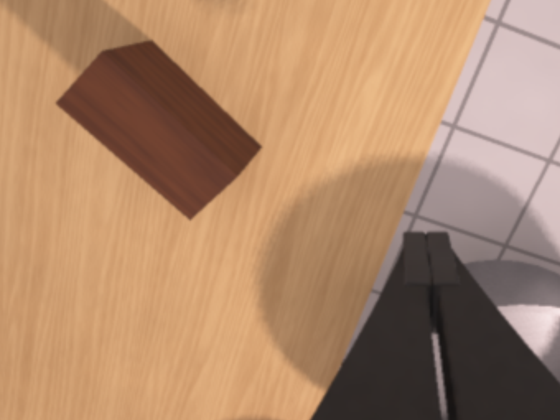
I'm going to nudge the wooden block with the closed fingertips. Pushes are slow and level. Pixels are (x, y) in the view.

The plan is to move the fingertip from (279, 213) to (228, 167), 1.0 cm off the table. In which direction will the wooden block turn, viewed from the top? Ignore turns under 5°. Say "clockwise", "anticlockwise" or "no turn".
no turn
